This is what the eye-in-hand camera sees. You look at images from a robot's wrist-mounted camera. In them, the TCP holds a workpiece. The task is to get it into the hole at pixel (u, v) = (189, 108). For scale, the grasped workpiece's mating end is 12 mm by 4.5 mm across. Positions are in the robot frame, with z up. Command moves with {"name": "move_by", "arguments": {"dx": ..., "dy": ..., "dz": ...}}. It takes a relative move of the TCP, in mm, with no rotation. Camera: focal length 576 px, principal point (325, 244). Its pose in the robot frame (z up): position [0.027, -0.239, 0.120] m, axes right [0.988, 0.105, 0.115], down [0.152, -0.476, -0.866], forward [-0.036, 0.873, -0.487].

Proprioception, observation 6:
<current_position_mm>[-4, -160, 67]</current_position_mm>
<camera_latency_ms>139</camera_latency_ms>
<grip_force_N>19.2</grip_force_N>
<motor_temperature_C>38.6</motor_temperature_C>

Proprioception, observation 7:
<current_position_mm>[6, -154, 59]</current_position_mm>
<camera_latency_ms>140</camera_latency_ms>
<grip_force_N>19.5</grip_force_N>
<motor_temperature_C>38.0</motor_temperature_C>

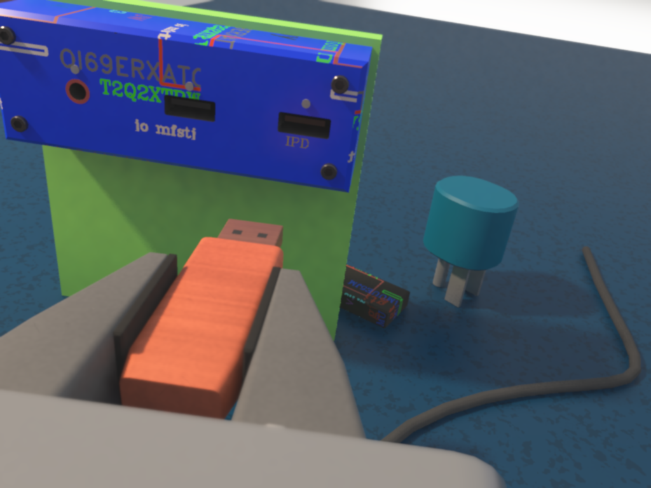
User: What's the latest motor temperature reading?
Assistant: 38.0 C
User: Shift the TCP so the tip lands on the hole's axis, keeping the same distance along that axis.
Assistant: {"name": "move_by", "arguments": {"dx": -22, "dy": 0, "dz": 18}}
